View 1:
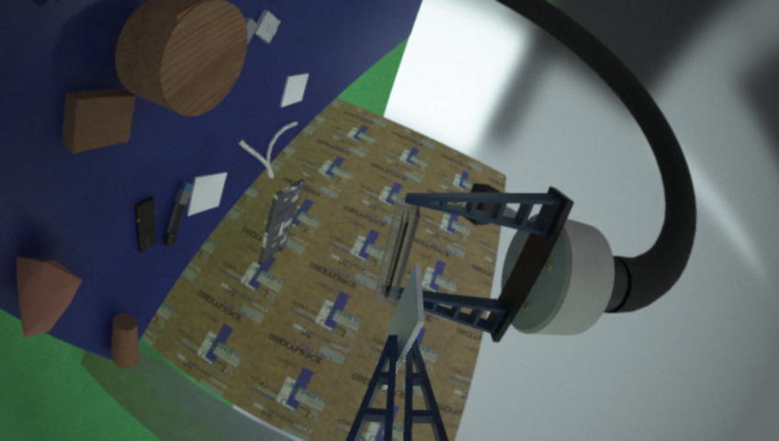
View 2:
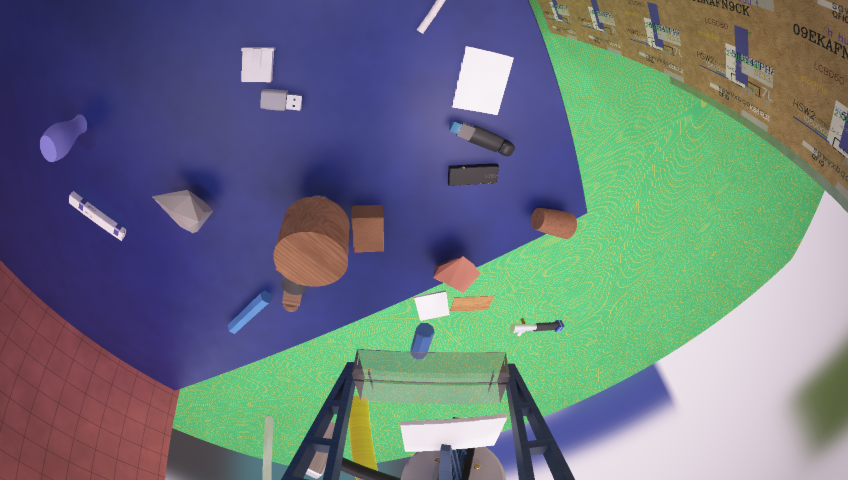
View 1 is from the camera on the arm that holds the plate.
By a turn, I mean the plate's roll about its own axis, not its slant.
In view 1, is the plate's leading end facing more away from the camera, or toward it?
away

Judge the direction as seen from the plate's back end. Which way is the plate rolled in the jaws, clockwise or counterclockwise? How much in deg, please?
17 deg clockwise

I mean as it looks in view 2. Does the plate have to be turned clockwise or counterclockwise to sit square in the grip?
clockwise

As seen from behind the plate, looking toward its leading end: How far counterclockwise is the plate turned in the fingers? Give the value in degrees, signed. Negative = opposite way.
-17

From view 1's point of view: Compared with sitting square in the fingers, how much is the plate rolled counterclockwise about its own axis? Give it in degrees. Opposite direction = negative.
-17
